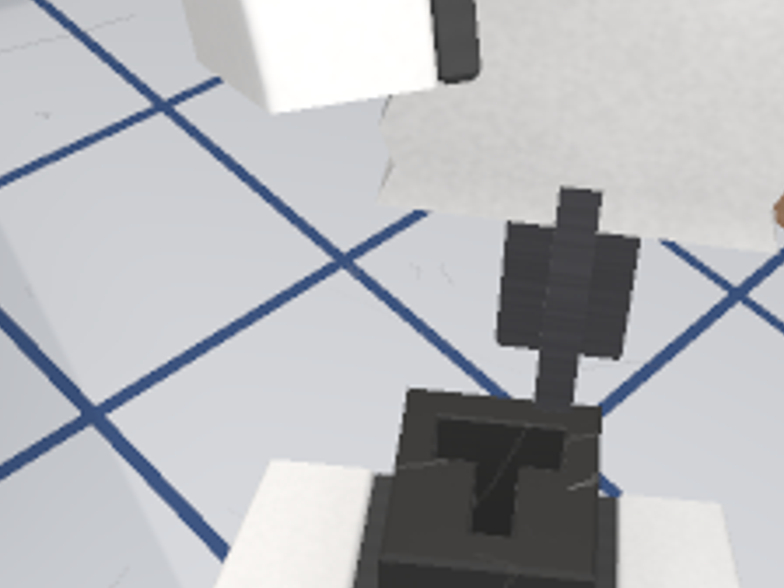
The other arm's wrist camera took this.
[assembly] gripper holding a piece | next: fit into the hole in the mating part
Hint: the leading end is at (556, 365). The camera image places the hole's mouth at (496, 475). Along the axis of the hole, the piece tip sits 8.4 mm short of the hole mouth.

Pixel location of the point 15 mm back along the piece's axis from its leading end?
(577, 203)
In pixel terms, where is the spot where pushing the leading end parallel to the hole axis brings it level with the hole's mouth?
(546, 439)
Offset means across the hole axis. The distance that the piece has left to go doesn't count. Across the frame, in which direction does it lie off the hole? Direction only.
right
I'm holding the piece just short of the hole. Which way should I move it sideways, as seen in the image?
Left.
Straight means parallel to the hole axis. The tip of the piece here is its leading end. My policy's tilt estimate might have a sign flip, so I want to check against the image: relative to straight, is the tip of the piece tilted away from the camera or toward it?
The tip is tilted toward the camera.
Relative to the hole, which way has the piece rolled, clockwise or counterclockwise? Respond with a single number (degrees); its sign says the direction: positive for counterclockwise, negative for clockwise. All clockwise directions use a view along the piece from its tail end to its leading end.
-2
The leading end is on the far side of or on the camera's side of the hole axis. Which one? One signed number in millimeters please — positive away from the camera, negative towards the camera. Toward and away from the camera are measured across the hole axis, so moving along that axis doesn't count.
3.7
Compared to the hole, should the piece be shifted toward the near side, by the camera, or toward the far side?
Toward the near side, 3.7 mm.
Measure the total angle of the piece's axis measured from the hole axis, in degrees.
4
